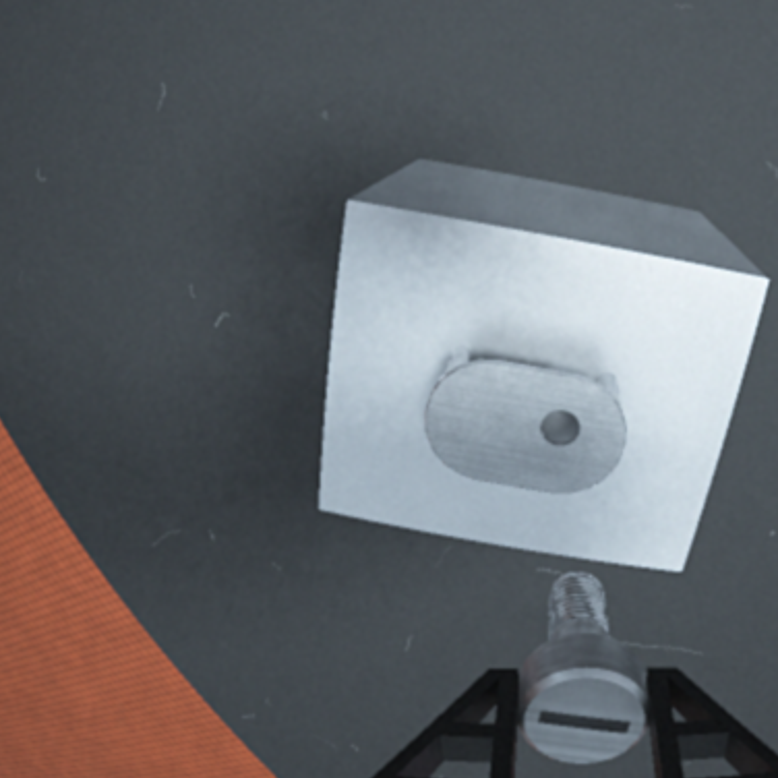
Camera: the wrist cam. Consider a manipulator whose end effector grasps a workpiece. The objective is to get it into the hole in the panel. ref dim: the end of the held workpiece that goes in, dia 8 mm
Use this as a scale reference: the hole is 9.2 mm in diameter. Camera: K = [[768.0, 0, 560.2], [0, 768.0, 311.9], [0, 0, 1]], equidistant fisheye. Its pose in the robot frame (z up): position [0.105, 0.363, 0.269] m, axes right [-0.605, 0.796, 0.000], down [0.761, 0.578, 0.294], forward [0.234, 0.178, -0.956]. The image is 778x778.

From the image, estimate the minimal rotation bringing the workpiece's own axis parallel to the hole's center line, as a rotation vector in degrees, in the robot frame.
[-3, 5, 0]

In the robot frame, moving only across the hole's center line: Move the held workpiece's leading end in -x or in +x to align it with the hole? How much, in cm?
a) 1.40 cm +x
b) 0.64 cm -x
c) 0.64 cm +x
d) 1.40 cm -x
c

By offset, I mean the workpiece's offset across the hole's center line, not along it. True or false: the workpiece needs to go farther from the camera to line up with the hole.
True

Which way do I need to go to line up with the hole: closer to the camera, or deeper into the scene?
Deeper into the scene.

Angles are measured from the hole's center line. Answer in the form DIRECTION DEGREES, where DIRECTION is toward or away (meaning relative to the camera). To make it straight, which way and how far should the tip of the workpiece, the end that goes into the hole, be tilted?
toward 5.8

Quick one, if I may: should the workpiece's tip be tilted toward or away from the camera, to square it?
Toward

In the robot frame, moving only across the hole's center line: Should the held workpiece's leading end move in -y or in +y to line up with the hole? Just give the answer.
+y

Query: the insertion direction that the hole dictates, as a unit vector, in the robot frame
[0.00, 0.00, -1.00]

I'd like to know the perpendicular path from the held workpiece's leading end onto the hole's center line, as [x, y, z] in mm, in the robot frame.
[6.4, 1.8, 0.0]
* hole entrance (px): (560, 428)
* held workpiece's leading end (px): (576, 593)
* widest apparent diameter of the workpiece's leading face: 53 px
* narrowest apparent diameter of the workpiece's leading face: 43 px
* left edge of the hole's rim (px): (540, 428)
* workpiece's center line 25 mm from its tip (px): (583, 703)
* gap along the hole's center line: 6.88 cm
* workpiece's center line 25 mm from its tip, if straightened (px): (580, 718)
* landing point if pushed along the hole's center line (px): (570, 403)
